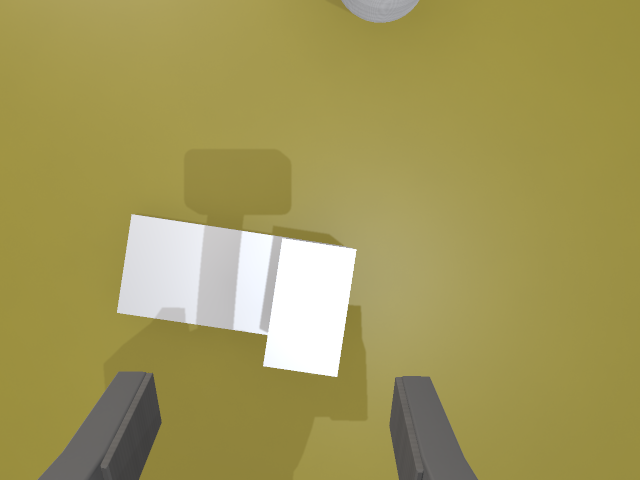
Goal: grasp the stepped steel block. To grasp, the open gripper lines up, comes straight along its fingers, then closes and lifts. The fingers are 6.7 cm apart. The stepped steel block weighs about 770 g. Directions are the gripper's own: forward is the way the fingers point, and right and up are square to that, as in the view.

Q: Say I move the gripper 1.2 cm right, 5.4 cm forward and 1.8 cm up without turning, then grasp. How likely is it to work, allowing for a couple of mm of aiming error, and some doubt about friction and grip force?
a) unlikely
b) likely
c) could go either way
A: b

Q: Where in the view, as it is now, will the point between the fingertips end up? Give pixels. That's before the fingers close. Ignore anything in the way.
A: (317, 257)

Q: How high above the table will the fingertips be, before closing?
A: 4.1 cm
